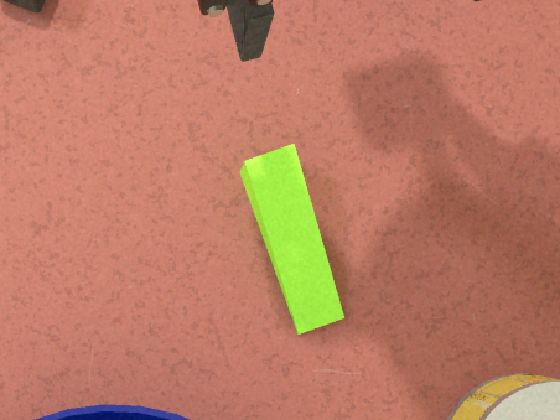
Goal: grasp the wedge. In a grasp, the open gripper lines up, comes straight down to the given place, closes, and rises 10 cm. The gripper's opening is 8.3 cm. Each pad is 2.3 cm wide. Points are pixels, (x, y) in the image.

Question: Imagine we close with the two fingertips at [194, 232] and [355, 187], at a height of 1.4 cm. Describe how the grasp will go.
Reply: It's held firmly, and lifts cleanly.
